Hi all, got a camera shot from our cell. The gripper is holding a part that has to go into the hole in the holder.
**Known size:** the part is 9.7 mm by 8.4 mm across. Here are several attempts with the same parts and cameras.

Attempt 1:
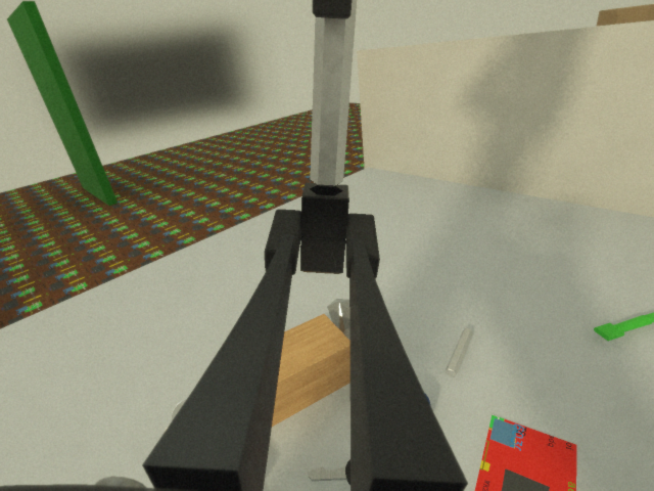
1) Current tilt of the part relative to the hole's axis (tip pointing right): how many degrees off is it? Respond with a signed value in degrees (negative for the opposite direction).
0
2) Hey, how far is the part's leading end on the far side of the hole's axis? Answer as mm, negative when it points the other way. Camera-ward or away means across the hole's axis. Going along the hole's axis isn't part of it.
0
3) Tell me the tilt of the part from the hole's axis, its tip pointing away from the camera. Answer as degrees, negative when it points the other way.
0
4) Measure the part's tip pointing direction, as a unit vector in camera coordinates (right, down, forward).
[-0.05, 0.88, 0.48]
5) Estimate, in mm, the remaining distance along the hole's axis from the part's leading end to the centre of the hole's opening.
2 mm

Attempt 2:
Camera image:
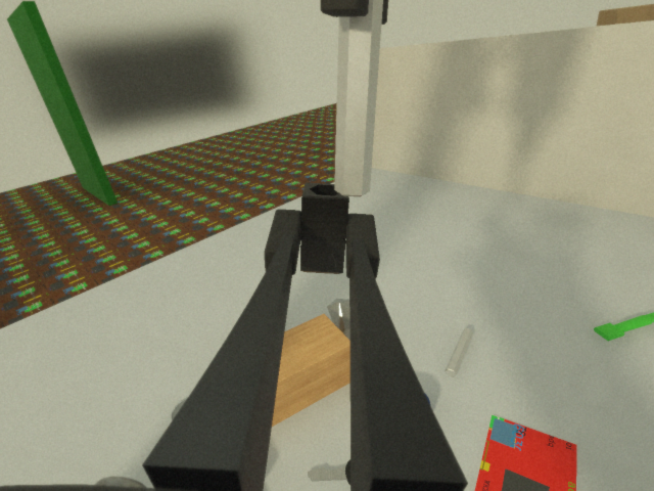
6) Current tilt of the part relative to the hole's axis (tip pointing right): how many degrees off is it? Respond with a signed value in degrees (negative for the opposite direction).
2
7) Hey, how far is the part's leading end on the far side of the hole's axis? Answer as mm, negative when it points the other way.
-8
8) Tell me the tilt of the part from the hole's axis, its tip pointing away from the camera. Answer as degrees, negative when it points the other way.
-3
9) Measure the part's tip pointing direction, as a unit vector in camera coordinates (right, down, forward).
[-0.02, 0.90, 0.44]
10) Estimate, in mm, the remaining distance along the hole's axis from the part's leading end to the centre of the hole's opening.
3 mm
